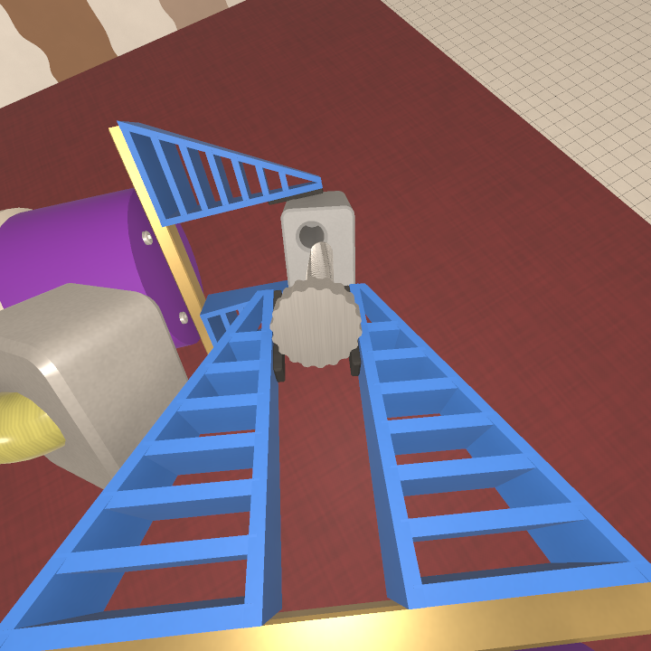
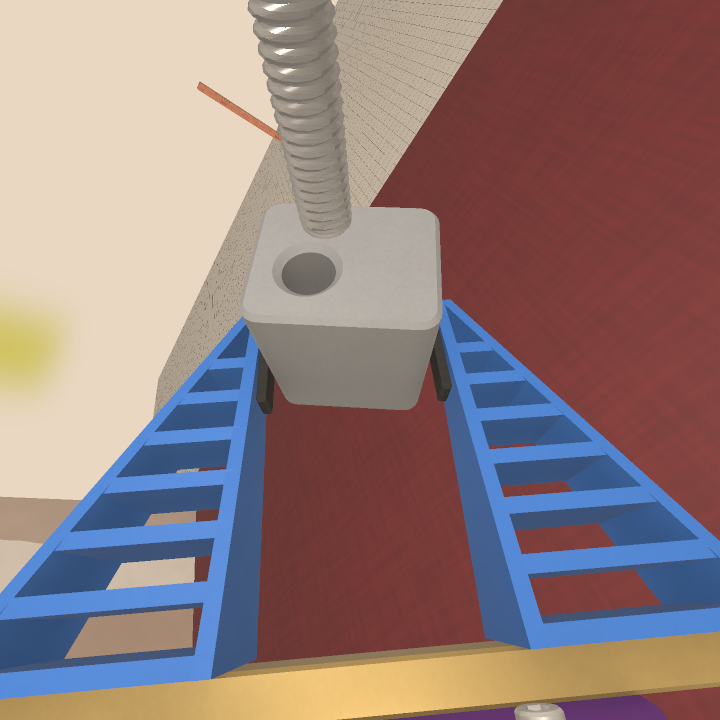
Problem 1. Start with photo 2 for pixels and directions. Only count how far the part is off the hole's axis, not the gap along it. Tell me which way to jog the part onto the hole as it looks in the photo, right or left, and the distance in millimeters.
Left, 4.2 millimeters
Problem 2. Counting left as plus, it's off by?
-4.2 mm
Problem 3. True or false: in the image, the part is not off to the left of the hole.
True
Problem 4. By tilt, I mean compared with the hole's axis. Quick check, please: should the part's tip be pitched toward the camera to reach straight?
Yes
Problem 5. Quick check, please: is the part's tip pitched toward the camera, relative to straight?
No
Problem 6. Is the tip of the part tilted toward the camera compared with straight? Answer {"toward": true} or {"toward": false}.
{"toward": false}
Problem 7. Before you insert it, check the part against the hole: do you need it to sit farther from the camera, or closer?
Closer
